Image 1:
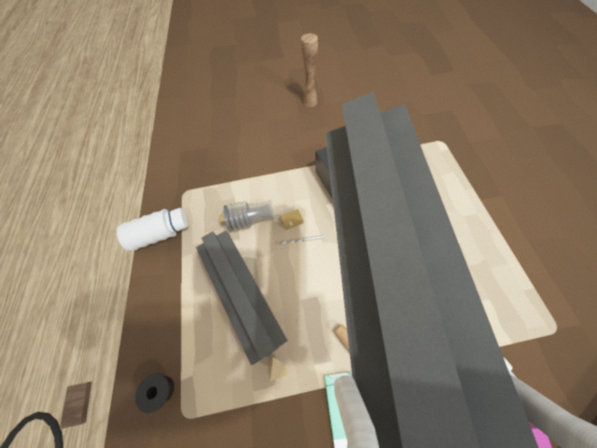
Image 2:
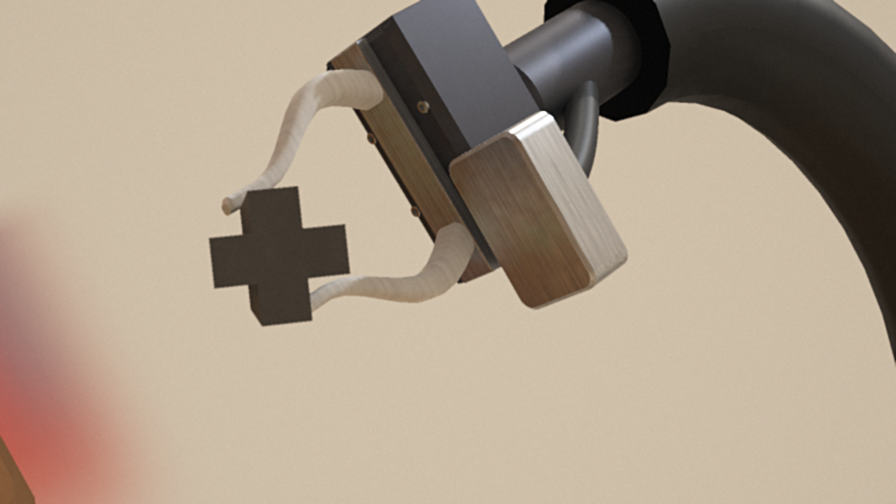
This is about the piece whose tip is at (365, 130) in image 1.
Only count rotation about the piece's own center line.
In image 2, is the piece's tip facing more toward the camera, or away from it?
Toward
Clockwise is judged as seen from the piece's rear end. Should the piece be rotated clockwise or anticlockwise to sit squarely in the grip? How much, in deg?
25.5° clockwise
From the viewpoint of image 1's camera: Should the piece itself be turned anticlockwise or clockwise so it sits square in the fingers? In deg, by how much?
25.5° clockwise
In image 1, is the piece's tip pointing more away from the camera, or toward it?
Away
